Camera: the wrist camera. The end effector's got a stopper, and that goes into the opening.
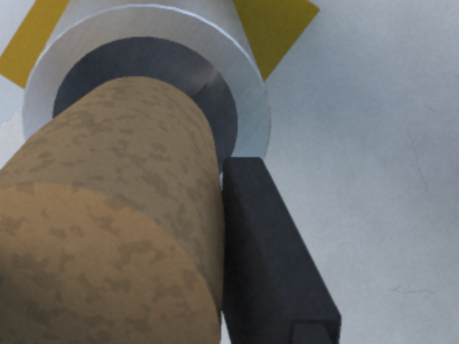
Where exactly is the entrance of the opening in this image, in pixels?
(143, 124)

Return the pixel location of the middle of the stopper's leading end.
(140, 145)

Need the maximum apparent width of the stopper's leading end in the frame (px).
148 px

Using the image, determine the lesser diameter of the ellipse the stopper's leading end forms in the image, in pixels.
130 px

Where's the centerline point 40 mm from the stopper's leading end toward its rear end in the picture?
(79, 290)

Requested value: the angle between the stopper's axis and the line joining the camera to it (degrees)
28.4°

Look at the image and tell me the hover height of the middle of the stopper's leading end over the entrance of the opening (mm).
2.9 mm

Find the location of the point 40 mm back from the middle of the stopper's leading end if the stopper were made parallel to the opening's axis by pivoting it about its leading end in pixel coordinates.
(128, 295)

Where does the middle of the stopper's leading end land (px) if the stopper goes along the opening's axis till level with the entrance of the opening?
(141, 137)

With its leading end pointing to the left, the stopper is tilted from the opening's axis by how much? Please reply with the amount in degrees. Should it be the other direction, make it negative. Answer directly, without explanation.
-8.6

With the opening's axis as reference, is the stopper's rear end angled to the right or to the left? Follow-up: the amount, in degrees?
left, 8.6°

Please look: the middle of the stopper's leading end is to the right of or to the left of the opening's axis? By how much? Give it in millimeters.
left, 0.3 mm

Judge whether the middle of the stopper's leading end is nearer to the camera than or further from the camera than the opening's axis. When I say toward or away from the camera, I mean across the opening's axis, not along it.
further
